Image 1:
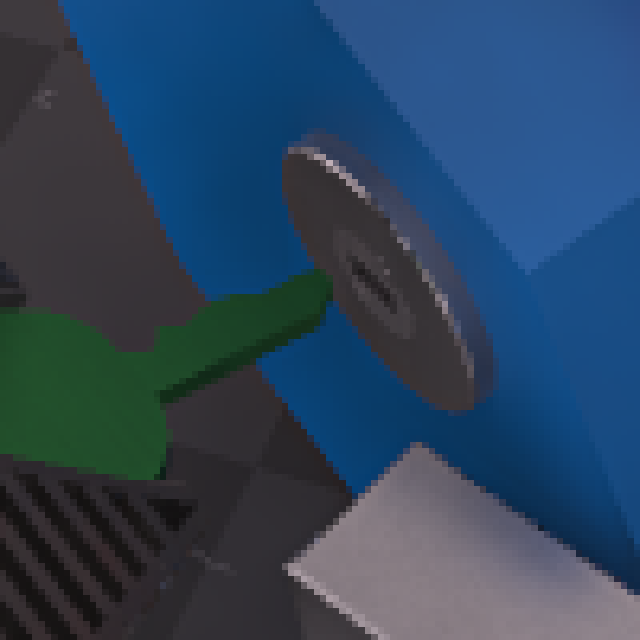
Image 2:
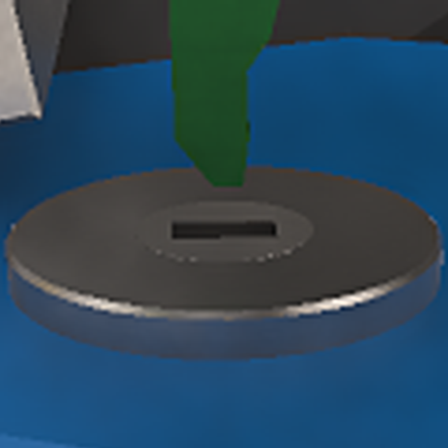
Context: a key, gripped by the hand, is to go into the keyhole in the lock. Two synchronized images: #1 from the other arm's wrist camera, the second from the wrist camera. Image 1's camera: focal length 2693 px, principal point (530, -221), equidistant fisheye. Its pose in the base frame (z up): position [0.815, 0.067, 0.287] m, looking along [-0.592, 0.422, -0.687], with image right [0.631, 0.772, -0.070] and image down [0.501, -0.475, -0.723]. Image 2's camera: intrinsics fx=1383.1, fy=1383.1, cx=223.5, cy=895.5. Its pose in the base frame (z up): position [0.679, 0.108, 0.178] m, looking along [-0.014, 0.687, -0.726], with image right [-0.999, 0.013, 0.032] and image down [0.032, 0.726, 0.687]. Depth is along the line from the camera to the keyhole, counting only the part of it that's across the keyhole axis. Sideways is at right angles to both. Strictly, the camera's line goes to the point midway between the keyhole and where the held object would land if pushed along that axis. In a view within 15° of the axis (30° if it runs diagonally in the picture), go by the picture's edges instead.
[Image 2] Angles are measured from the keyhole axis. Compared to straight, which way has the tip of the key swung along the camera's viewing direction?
Away from the camera
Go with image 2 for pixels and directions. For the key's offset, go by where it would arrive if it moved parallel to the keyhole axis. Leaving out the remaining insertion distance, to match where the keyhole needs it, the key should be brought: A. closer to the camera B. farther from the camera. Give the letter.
B
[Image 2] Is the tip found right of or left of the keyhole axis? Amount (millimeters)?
Right, 0.3 mm
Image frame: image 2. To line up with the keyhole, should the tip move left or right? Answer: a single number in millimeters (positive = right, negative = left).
-0.3
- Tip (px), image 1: (325, 282)
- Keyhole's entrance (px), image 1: (372, 283)
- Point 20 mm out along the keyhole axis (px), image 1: (208, 393)
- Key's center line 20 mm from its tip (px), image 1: (153, 369)
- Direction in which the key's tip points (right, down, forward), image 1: [0.77, -0.33, 0.55]
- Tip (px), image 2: (227, 175)
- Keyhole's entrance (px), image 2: (223, 230)
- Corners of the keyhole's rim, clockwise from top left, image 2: (171, 223), (274, 221), (277, 237), (171, 239)
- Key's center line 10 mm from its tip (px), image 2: (226, 11)
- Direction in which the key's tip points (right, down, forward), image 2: [0.01, 0.58, 0.82]
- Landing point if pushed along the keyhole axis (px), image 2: (228, 252)
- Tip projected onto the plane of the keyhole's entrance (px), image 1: (366, 255)
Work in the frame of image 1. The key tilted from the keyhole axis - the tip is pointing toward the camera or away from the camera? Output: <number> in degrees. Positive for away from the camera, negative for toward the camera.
9
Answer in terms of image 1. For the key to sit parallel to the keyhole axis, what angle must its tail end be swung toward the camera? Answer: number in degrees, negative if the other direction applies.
-9
